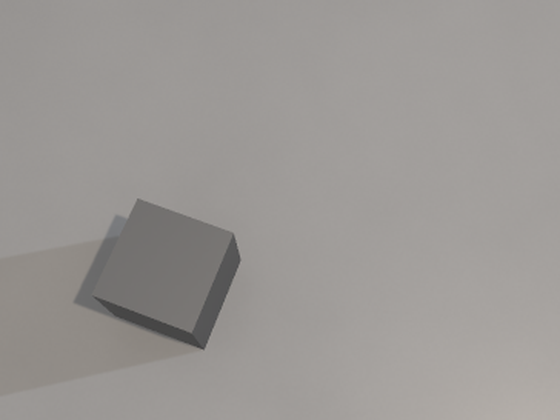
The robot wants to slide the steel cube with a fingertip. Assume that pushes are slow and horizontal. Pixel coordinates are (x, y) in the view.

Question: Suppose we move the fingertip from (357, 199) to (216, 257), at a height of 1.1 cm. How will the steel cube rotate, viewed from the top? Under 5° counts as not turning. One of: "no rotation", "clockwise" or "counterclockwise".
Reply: no rotation
